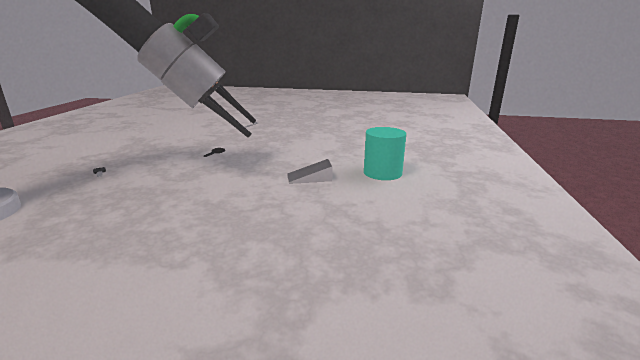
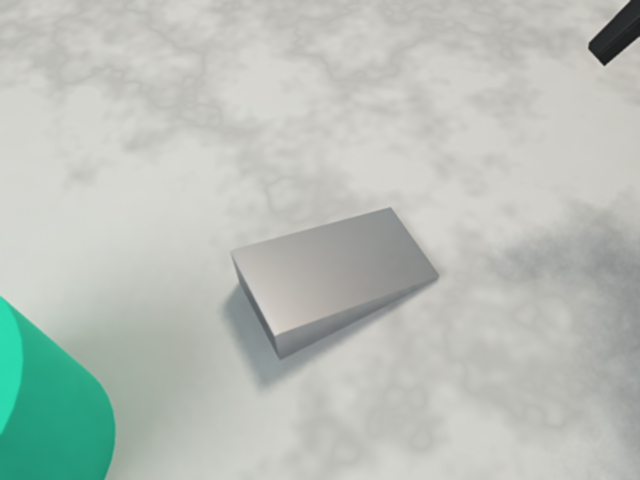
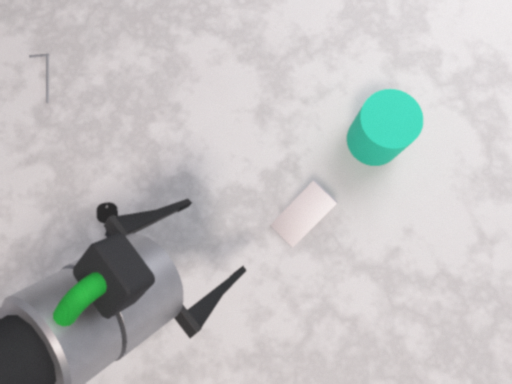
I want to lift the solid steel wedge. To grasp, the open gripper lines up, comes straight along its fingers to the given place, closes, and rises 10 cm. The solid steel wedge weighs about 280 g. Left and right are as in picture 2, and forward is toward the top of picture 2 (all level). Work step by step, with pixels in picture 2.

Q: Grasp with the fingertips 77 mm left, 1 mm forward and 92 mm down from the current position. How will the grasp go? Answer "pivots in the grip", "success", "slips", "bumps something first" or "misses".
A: Open fingertips: (343, 217) and (427, 373)
Their height above the table: -17 mm
Way in: a finger hits the table at (486, 338).
Answer: bumps something first
